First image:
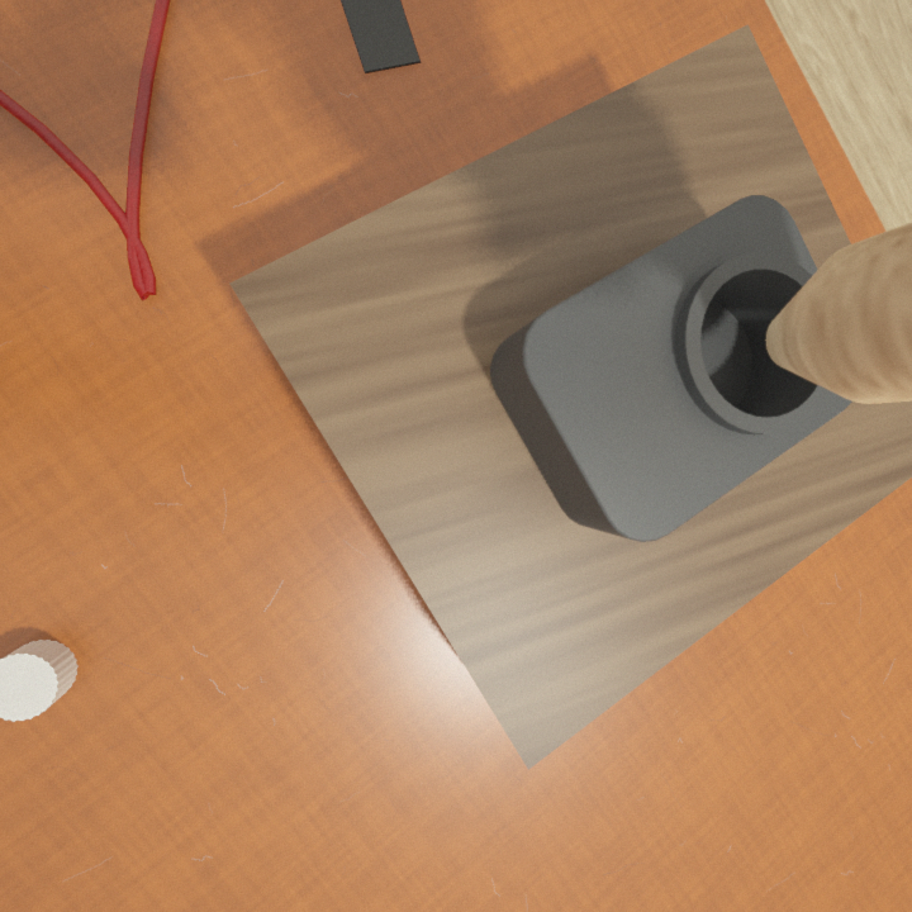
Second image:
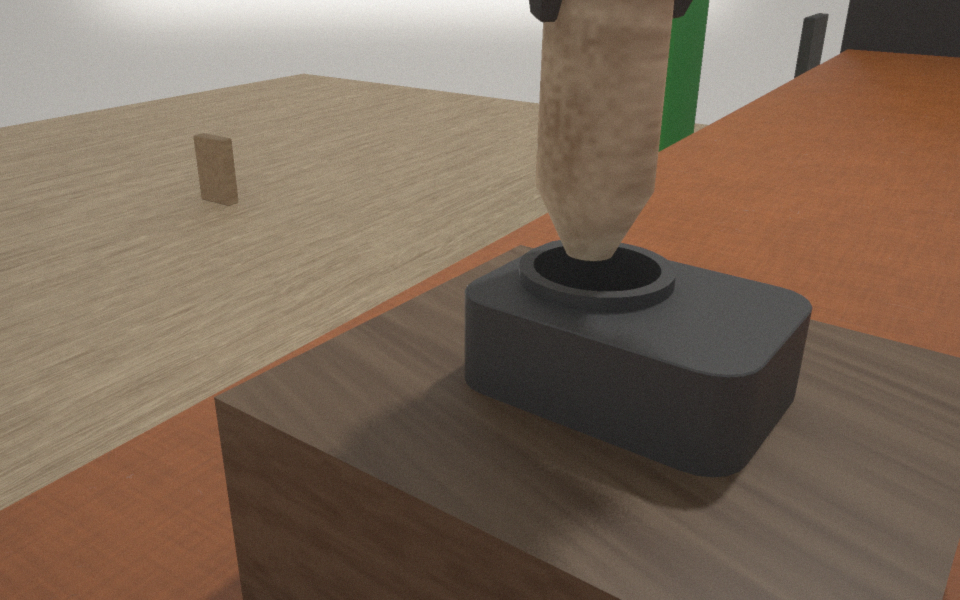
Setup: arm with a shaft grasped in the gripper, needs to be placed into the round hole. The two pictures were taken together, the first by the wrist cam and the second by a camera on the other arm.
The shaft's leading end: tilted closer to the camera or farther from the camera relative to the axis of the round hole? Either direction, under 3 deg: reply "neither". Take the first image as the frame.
neither
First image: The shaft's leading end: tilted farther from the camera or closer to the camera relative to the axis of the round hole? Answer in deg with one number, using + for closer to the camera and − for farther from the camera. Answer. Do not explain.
1
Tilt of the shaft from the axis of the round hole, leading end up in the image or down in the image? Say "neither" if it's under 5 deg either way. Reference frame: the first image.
neither
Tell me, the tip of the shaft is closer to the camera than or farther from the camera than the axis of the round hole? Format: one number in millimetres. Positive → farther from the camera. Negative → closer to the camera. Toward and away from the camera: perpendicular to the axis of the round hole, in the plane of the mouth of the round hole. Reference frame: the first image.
3.8
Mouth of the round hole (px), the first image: x=765, y=343
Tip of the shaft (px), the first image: x=788, y=340
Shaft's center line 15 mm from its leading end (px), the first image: x=852, y=327
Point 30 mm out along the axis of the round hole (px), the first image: x=900, y=307
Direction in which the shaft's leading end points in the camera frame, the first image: [-0.25, -0.03, 0.97]
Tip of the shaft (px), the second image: x=589, y=253
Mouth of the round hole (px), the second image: x=596, y=266
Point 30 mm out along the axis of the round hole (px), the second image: x=605, y=154
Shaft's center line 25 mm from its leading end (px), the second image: x=596, y=160
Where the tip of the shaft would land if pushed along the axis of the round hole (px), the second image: x=588, y=261
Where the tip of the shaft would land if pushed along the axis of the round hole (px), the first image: x=780, y=343
